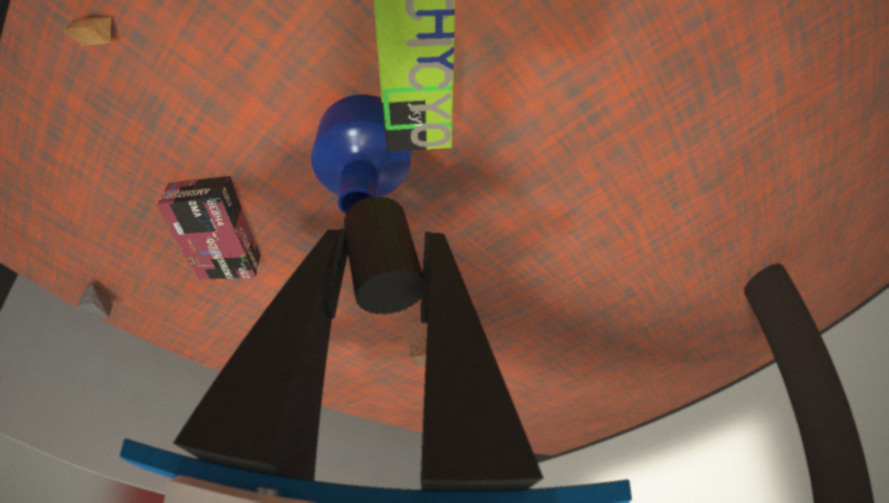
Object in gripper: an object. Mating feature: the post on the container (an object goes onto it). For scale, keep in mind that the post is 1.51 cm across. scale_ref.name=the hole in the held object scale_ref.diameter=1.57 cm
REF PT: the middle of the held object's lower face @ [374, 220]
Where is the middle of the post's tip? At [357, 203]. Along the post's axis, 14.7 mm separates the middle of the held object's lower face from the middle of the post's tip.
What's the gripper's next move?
Tilt the object's back end 9° left, pivoting on its leading end. Move the object 6.4 mm left and 6.3 mm away from the camera. Then push it straight on.
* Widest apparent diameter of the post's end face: 40 px
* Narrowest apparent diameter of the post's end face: 30 px
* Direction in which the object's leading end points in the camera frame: [-0.26, -0.74, 0.62]
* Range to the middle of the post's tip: 15.7 cm
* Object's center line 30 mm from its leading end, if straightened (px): [373, 291]
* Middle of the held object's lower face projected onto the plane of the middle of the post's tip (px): [375, 191]
